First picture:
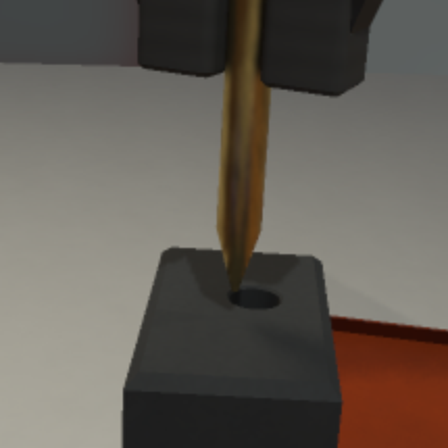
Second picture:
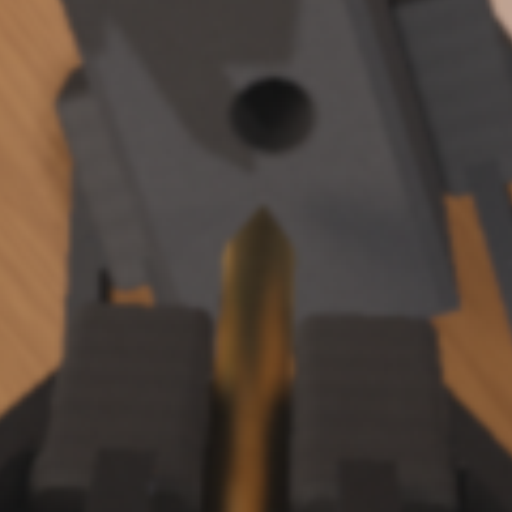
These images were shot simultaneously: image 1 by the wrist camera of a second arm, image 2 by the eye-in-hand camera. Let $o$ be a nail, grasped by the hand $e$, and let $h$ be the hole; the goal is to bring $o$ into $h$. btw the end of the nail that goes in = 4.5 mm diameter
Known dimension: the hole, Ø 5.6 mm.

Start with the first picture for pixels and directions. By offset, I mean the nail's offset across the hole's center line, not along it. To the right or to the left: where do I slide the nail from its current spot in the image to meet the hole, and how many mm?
To the right, 2.2 mm
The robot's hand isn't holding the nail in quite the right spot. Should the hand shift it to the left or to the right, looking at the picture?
It should shift it to the right.
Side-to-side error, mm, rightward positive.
-2.2 mm
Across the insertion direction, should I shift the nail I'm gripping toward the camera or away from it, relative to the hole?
I should shift it away from the camera.
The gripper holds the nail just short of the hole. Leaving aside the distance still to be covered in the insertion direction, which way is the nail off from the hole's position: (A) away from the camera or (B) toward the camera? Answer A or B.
B
